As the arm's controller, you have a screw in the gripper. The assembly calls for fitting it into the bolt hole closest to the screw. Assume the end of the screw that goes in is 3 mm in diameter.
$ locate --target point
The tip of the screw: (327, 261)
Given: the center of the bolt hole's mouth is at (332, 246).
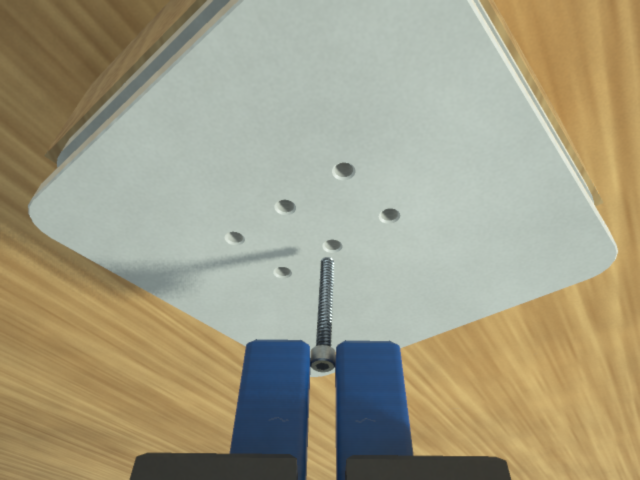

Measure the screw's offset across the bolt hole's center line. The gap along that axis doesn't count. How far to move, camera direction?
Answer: 1 mm away from the camera.

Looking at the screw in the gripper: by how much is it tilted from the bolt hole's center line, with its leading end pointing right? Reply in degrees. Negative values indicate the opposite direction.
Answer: 1
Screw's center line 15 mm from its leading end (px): (324, 317)
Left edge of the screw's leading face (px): (320, 260)
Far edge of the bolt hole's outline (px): (332, 251)
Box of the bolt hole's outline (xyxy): [324, 240, 340, 251]
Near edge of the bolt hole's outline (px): (332, 240)
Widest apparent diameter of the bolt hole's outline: 16 px
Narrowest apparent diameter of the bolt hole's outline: 11 px
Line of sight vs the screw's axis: 47°
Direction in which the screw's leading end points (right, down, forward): [0.04, -0.70, 0.71]
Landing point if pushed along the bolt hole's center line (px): (328, 244)
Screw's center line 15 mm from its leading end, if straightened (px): (325, 319)
